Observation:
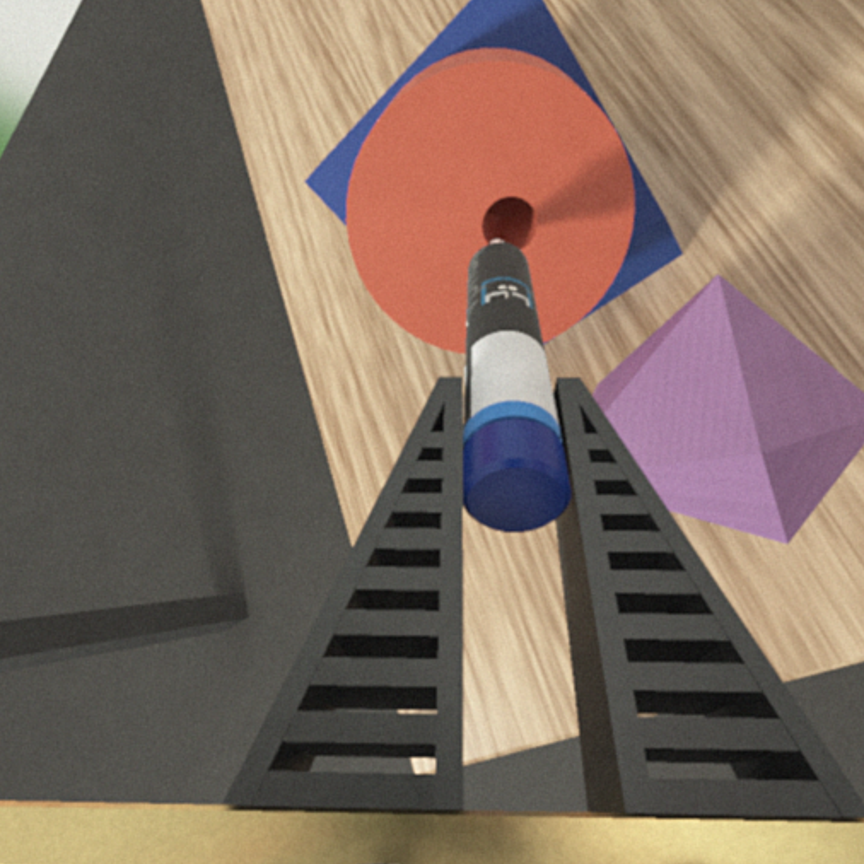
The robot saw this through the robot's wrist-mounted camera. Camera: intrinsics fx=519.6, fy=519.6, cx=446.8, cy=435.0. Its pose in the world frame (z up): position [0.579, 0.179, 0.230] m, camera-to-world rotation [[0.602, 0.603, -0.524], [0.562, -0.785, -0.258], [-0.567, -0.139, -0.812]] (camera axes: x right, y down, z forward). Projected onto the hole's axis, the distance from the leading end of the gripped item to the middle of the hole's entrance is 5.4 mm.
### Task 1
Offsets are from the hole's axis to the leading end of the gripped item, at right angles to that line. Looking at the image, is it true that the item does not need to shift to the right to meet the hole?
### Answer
No
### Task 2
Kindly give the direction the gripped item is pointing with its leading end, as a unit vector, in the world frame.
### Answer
[-0.77, 0.34, -0.54]
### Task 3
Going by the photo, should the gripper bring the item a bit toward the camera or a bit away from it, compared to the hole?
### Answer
A bit toward the camera, 2 mm.
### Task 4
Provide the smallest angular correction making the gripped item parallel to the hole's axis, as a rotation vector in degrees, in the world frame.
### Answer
[0, 0, 0]
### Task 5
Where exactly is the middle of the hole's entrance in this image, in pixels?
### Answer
[509, 225]
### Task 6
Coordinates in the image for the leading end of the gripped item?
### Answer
[496, 241]
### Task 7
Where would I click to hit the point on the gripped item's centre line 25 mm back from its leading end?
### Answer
[498, 274]
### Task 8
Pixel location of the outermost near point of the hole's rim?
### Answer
[506, 196]
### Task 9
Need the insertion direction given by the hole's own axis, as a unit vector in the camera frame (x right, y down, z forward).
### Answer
[0.04, -0.66, 0.75]
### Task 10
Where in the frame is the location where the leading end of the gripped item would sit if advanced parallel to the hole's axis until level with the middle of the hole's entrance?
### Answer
[495, 234]
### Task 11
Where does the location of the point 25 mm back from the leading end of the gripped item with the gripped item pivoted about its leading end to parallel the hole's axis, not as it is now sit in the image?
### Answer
[498, 274]
